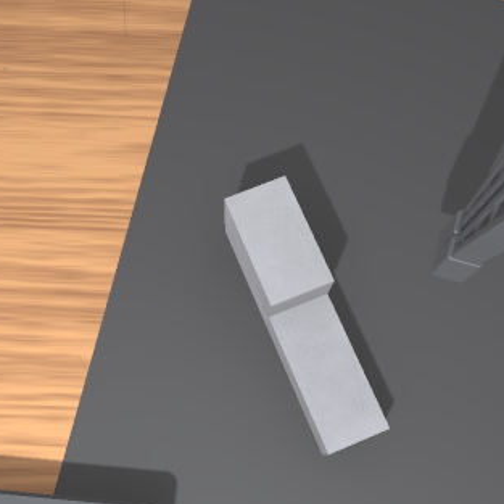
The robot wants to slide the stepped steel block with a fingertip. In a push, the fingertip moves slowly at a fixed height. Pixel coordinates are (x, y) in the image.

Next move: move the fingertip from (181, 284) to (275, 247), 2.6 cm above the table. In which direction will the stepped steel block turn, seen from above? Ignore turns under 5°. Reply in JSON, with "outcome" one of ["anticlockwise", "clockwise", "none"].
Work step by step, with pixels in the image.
In the image, it goes mostly right.
The center of mass is at (293, 299). Projected to the push's height, it's at (296, 291).
The push's line passes above the center of mass.
Pushing right, above the center of mass, turns it clockwise.
Answer: {"outcome": "clockwise"}
